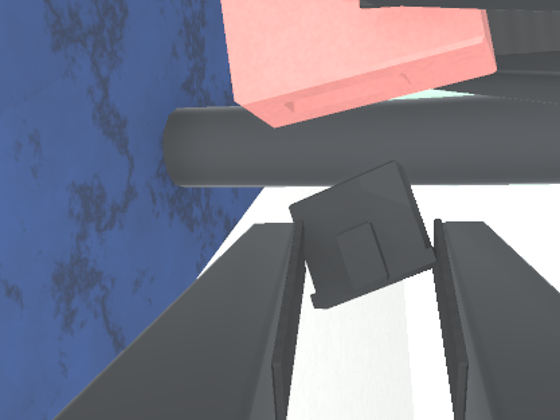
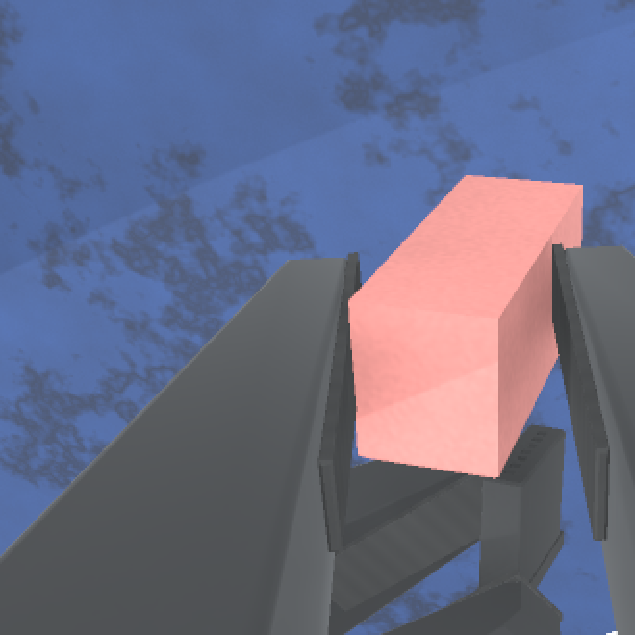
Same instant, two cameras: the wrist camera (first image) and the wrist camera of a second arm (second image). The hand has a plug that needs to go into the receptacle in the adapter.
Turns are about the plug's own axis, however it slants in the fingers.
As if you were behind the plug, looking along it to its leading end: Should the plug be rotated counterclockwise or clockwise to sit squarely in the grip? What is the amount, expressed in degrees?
clockwise, 20°
